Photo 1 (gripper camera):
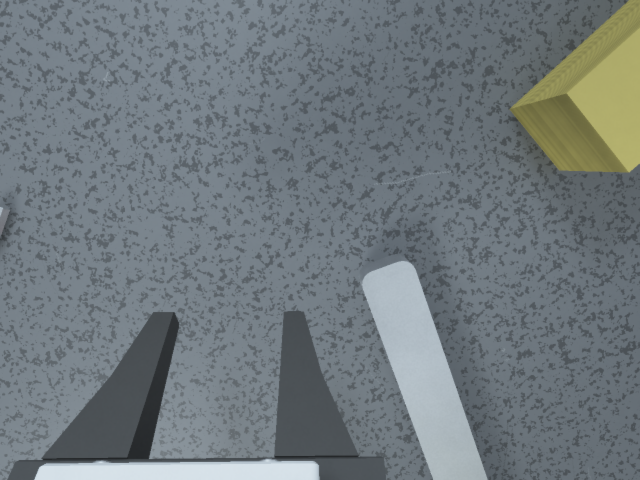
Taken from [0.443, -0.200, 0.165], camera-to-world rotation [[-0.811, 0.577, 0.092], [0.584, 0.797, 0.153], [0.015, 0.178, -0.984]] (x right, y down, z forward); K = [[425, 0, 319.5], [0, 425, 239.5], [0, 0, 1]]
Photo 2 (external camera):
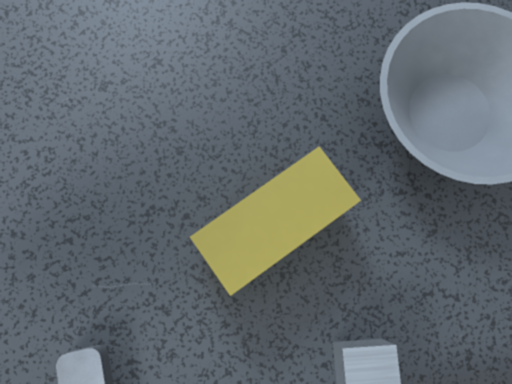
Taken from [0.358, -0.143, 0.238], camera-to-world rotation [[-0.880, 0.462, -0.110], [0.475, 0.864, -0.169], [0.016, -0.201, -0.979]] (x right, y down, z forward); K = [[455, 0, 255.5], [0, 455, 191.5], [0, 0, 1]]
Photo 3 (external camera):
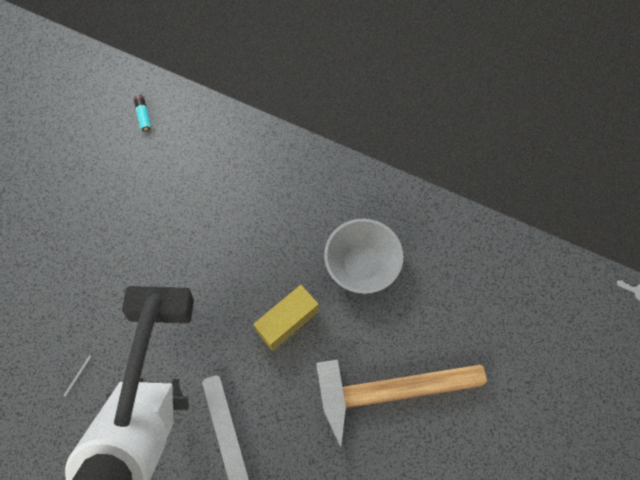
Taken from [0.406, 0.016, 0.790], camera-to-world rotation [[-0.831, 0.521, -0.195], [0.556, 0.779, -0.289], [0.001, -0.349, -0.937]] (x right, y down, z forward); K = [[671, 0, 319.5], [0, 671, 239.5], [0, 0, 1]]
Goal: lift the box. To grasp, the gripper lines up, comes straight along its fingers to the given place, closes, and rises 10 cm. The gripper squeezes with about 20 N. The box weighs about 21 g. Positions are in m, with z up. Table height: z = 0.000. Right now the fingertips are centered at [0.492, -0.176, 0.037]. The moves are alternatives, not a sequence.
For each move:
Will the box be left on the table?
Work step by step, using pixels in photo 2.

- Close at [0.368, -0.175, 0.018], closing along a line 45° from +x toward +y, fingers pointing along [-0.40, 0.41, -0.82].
Open fingertips: [187, 269] and [210, 202]
Their height above the table: 0.018 m
Way in: clear.
The fingers overlap it by 0.007 m from their tips.
They meet a corner or a slope.
That's too steep for friction to hold.
Answer: Yes.

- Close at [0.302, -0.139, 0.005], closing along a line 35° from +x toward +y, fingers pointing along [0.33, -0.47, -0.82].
Open fingertips: [333, 269] and [361, 210]
Their height above the table: 0.005 m
Way in: clear.
Between the pads: nothing. They close 0.005 m to the side of it.
Answer: Yes.
